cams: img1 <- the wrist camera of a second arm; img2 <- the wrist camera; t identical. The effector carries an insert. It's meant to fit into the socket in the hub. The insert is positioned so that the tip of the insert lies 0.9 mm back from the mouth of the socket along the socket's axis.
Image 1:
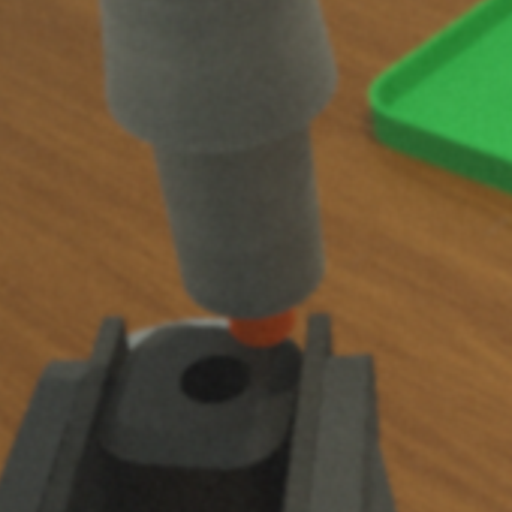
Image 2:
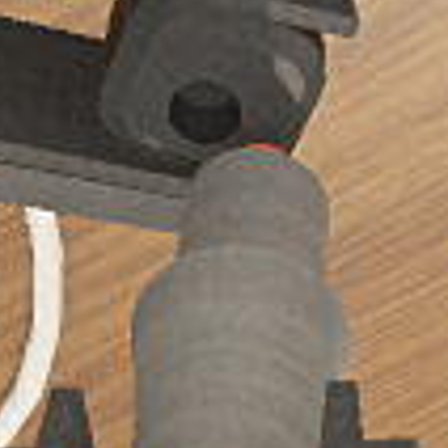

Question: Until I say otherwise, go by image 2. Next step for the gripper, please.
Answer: Tilt the insert's tail end 4 deg right, pivoting on its tip. Shift the insert 5.0 mm left and 5.1 mm towards the camera. Then slide it straight in.
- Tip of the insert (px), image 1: (263, 323)
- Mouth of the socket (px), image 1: (215, 379)
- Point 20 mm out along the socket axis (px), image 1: (176, 188)
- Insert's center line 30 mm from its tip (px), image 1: (213, 31)
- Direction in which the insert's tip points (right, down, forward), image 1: [0.02, 0.66, 0.75]
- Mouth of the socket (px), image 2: (205, 113)
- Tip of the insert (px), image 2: (262, 171)
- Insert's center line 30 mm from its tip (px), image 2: (238, 372)
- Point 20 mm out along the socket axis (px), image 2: (200, 239)
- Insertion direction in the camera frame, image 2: [-0.13, -0.65, 0.75]
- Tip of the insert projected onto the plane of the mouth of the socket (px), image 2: (262, 166)
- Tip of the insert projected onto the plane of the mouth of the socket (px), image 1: (264, 331)
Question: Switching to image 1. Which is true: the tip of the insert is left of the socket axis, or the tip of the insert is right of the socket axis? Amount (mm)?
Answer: Right, 4.9 mm
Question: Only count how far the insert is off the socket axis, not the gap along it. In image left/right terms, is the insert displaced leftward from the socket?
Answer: No
